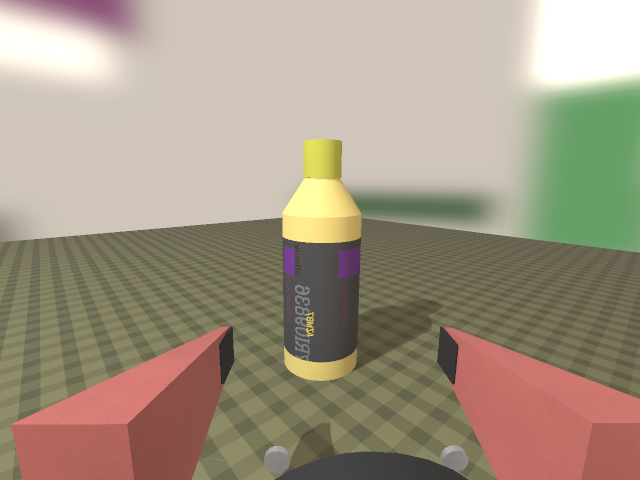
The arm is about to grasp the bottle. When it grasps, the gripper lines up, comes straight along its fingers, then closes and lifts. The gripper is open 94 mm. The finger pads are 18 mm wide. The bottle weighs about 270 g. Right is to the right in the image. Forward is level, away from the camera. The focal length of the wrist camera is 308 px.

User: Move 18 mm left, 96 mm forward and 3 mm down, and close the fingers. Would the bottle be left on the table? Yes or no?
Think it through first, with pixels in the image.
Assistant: Open fingertips: (245, 282) and (367, 282)
Their height above the table: 68 mm
Way in: clear.
The fingers overlap it by 24 mm from their tips.
Width at the pads: 56 mm
Once gripped, the pads press on it about 15° from head-on.
Weight: about 270 g
Center of mass: (321, 275)
The pads can hold that.
Answer: No

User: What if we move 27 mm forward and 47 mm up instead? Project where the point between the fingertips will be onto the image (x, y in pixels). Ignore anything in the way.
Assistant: (335, 232)

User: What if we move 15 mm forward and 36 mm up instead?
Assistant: (336, 259)

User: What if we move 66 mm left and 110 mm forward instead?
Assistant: (247, 272)

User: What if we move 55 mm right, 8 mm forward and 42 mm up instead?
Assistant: (456, 252)
